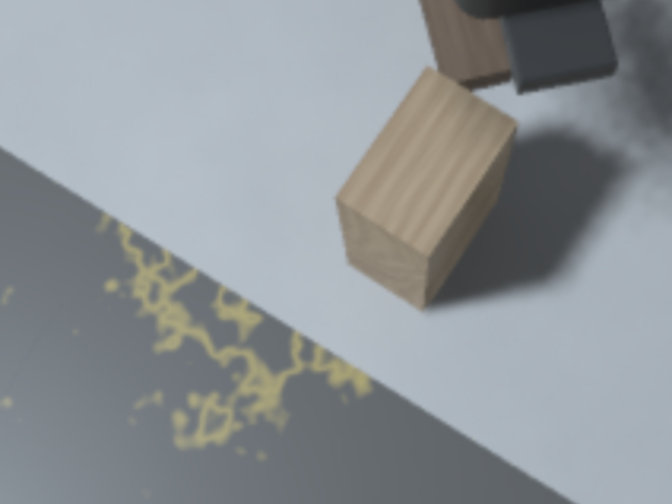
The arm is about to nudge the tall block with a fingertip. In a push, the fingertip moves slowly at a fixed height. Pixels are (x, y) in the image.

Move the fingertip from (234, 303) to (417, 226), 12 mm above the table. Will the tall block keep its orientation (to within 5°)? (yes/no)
yes
